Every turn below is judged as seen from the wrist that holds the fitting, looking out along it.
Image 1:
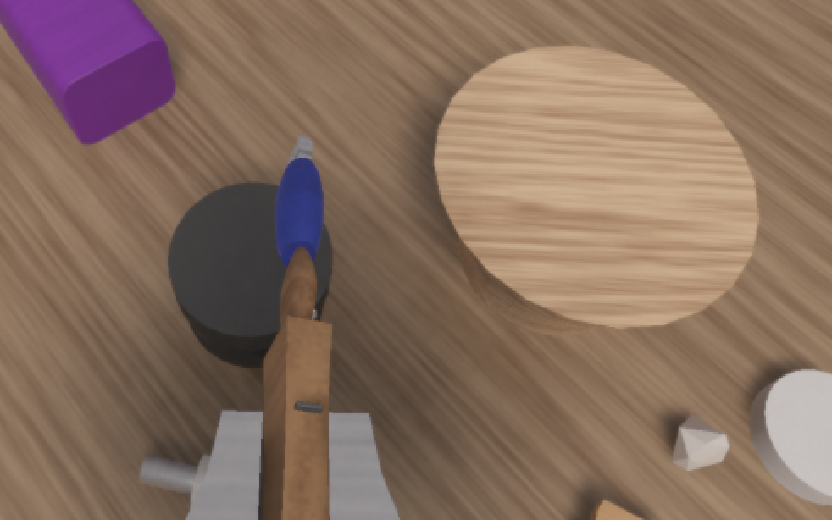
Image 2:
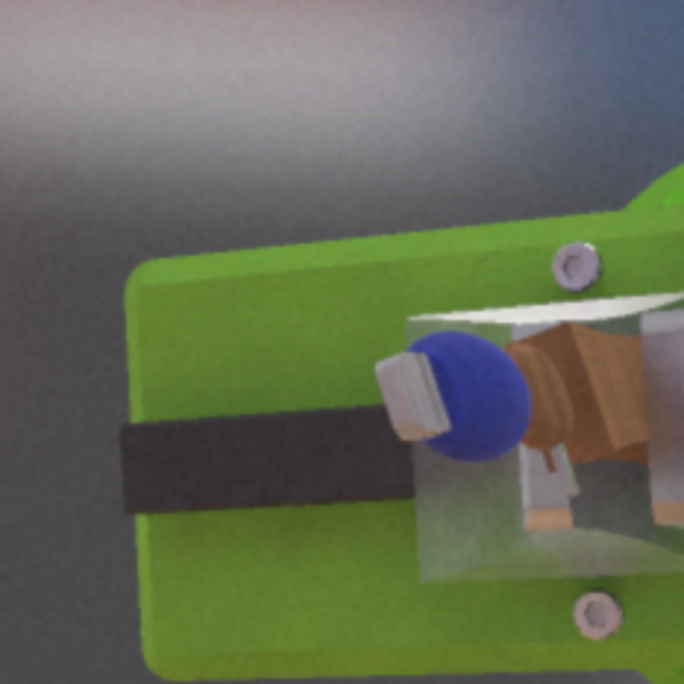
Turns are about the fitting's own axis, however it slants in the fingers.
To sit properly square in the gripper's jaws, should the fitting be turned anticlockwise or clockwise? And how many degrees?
16° anticlockwise
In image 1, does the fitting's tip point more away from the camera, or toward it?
away
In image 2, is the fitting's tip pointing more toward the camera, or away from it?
toward
